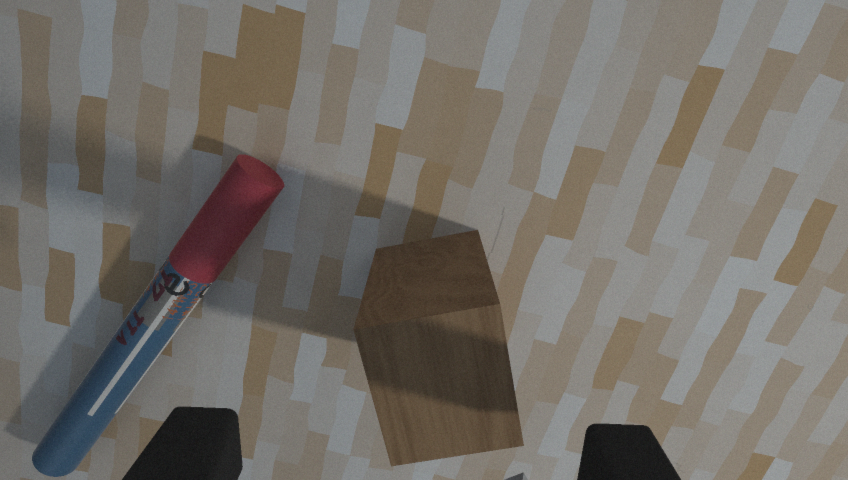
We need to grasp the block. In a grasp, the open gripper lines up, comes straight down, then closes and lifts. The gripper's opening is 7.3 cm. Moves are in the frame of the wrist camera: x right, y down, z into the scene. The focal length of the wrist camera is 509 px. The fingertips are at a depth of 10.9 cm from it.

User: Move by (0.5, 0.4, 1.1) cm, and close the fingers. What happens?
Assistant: The fingers miss it, and close on air.
